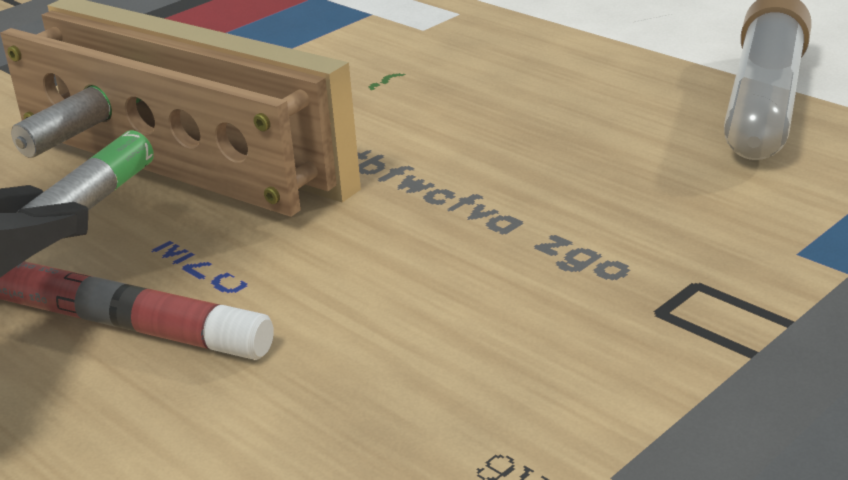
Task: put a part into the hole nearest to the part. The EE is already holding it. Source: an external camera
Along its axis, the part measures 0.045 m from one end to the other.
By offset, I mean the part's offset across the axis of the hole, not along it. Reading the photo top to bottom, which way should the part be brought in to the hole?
Toward the bottom
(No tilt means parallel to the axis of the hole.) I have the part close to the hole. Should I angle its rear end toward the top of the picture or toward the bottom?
Top
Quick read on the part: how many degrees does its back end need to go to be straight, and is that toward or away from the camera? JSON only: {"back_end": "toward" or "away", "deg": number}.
{"back_end": "away", "deg": 5}
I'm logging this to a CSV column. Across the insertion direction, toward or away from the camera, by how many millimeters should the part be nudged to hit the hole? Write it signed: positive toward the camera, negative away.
2.5
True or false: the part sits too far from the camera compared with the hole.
True
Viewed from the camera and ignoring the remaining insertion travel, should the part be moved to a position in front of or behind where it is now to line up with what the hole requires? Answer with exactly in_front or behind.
in_front
